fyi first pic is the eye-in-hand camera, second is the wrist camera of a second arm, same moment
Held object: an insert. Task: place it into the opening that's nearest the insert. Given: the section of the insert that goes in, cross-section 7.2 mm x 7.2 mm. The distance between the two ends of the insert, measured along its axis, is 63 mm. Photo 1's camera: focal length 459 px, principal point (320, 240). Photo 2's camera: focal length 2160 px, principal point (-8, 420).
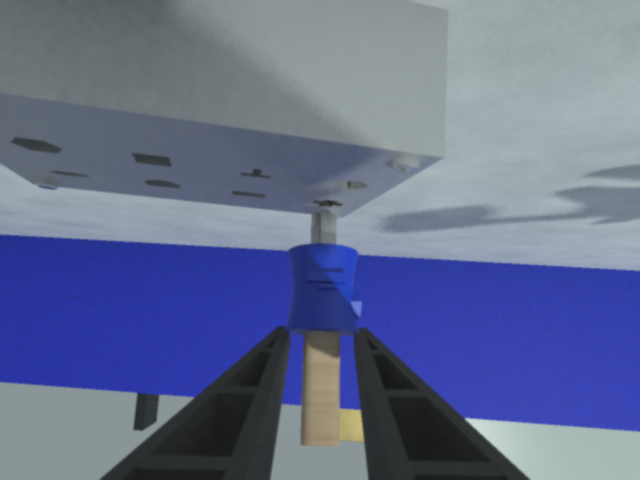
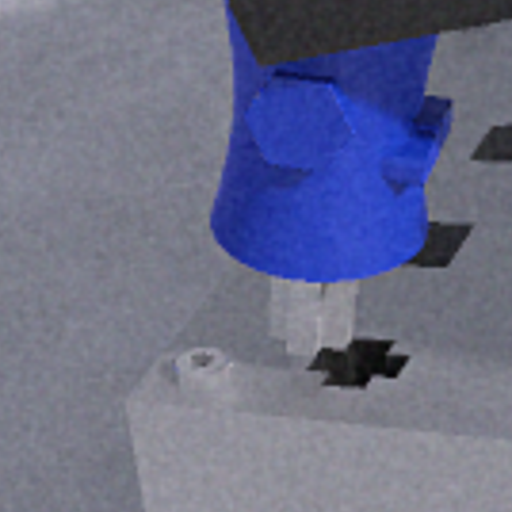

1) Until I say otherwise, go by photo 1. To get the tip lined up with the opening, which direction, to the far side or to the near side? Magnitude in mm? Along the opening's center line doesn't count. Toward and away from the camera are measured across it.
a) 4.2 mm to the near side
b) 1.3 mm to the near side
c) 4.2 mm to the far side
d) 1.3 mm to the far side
a
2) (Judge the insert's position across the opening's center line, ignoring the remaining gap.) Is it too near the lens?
No
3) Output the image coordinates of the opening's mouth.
(327, 203)
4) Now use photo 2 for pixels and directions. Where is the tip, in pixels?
(310, 336)
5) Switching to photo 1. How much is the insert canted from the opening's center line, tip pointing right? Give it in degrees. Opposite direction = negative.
-2
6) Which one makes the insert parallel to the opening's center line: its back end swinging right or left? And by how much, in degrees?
2 deg left
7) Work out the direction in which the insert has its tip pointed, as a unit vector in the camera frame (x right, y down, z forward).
[0.02, -0.95, 0.31]
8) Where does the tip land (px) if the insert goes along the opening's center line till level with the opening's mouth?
(324, 206)
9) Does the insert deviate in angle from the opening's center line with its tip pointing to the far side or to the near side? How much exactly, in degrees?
10 deg to the far side
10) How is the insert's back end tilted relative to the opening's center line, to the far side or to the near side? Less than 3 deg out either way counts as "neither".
Near side
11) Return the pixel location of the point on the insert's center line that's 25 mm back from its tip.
(322, 297)
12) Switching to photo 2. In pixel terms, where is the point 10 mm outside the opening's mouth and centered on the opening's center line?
(347, 265)
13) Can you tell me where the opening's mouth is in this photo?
(358, 362)
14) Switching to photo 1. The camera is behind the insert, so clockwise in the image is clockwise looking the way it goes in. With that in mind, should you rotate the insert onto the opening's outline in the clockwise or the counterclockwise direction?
Rotate it in the clockwise direction.
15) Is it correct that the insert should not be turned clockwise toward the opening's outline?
No
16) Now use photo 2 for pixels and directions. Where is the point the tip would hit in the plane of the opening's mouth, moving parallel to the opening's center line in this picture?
(313, 359)
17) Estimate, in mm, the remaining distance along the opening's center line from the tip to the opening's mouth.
2.4 mm
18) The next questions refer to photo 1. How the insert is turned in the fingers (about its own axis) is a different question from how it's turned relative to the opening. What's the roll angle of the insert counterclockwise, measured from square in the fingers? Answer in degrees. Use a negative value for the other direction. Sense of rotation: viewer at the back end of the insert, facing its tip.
-8
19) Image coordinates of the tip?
(323, 214)
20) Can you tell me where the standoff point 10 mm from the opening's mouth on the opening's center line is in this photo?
(325, 237)
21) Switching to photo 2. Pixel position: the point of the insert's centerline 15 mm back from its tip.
(321, 192)
